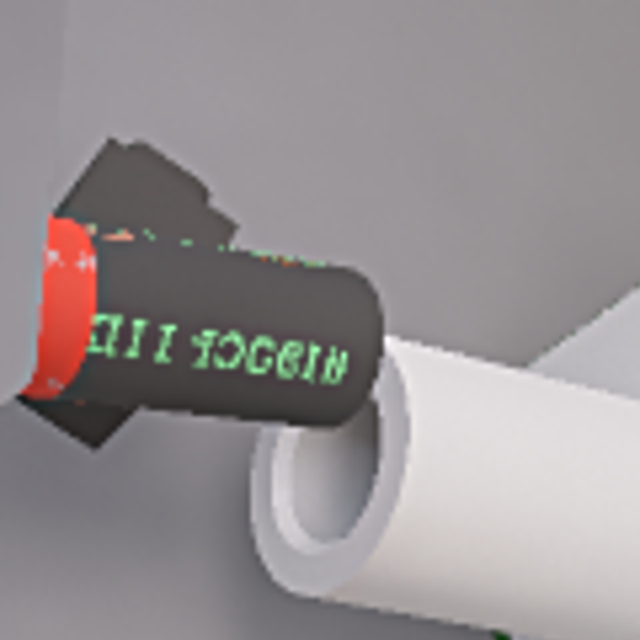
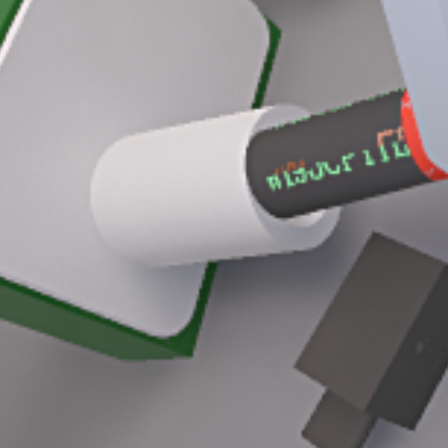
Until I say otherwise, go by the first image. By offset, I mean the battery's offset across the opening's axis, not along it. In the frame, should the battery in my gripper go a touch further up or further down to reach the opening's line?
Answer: down

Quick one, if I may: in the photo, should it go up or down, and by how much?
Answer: Down, 12.8 mm

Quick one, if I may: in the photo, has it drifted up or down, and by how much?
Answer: Up, 12.8 mm

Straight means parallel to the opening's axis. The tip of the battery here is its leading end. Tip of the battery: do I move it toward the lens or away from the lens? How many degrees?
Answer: Toward the lens, 3.6°

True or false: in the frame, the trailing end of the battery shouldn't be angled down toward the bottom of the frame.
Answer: True

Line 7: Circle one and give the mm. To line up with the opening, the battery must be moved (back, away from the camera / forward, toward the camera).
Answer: Back, away from the camera, 6.0 mm

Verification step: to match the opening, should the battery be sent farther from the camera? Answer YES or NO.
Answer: YES
